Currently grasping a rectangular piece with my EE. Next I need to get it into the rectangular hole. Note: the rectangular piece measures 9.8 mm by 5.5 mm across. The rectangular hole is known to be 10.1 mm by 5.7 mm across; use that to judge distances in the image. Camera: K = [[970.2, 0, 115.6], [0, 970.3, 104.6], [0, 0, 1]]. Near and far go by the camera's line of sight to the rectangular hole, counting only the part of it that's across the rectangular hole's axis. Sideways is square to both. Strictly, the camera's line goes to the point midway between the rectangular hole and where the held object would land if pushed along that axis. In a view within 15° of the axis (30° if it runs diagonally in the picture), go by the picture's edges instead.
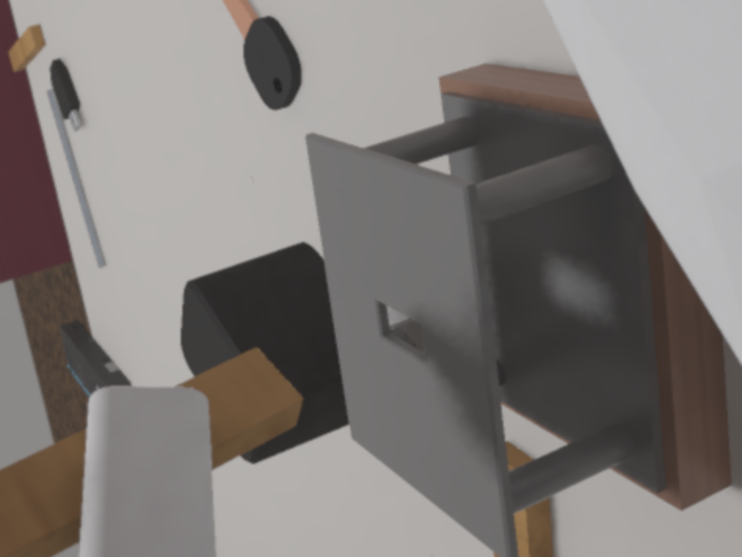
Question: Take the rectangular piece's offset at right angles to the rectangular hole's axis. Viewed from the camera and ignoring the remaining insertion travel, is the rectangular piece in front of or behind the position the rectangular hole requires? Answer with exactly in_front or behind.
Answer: in_front
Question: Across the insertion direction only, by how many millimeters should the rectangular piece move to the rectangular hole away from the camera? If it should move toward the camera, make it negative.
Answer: +0.9 mm
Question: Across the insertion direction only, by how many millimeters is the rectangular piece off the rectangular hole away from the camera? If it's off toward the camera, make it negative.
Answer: -0.9 mm
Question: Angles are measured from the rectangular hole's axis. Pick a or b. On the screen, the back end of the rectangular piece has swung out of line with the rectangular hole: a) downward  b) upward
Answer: a
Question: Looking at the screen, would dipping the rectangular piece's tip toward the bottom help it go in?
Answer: Yes
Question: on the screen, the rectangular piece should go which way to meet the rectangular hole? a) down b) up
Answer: b
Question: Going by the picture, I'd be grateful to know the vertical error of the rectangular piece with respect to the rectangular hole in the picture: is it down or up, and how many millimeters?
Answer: Down, 0.7 mm
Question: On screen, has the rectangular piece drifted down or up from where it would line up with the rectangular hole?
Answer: Down
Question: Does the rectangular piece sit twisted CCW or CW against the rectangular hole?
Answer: It sits twisted 27° CW.
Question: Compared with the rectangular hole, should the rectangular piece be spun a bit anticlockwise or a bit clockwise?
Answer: anticlockwise
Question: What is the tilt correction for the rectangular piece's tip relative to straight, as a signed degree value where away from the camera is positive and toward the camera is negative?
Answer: -9°
